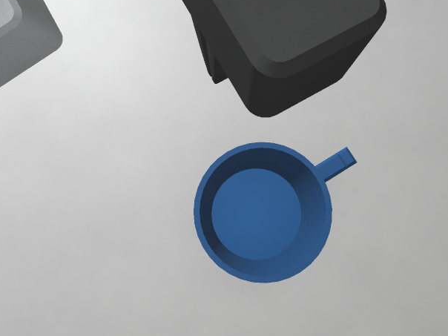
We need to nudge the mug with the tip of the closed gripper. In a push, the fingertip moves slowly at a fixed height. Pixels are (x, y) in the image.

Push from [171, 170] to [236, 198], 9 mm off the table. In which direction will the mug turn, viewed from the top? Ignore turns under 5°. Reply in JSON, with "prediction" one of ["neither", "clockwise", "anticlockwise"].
{"prediction": "neither"}
